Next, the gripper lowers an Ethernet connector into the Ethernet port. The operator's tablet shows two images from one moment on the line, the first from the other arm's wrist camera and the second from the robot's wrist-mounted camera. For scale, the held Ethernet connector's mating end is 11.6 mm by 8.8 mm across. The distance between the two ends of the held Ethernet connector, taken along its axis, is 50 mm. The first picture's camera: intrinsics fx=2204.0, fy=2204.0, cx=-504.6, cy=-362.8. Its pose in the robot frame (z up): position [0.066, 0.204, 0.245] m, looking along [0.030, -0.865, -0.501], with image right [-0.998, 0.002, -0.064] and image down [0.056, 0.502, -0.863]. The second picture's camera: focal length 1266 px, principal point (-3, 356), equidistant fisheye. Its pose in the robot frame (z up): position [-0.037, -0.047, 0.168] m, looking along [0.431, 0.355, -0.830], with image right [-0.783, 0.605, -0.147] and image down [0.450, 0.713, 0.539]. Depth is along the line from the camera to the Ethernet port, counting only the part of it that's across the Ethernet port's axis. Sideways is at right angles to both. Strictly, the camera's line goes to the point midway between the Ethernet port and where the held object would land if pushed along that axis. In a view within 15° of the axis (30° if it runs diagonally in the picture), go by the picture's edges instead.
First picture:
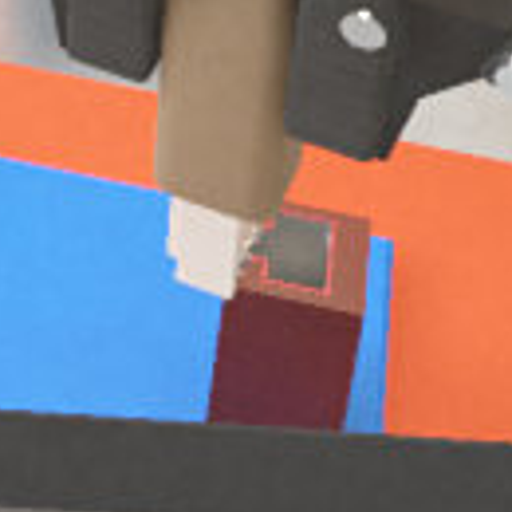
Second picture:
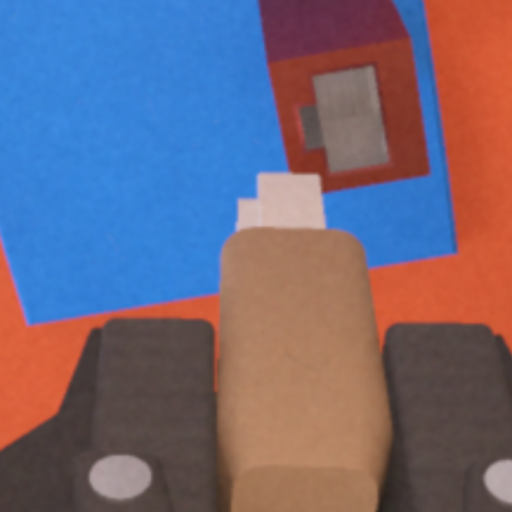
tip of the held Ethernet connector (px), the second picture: (286, 219)
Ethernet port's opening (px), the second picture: (351, 120)
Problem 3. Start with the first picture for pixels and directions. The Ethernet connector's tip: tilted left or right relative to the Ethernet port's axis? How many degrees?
1.4° right
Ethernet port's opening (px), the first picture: (299, 251)
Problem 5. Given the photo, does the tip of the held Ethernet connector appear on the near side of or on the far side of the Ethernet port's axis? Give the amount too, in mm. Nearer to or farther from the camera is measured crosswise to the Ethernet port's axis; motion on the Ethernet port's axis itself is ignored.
8.8 mm to the near side
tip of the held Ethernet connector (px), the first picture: (218, 258)
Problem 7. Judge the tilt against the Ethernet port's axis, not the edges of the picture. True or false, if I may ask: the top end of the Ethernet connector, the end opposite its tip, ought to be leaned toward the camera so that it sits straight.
False
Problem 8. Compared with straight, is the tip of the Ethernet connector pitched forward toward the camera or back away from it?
The tip is pitched back away from the camera.
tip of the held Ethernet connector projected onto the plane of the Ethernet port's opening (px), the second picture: (284, 202)
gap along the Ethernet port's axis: 4.3 mm
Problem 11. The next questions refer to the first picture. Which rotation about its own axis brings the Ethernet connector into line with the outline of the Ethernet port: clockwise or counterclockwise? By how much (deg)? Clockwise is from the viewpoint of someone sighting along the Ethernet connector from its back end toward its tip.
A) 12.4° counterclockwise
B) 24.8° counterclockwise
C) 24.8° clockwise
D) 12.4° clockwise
A
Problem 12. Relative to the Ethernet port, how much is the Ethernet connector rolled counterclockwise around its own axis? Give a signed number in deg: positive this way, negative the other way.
-12.4
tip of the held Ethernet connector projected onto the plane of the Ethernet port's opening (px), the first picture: (214, 283)
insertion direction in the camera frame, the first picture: [0.06, 0.86, 0.50]
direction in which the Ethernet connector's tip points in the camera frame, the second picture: [0.16, -0.57, 0.80]
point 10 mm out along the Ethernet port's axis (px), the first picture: (309, 191)
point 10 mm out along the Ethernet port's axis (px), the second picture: (361, 156)
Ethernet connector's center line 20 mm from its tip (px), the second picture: (292, 317)
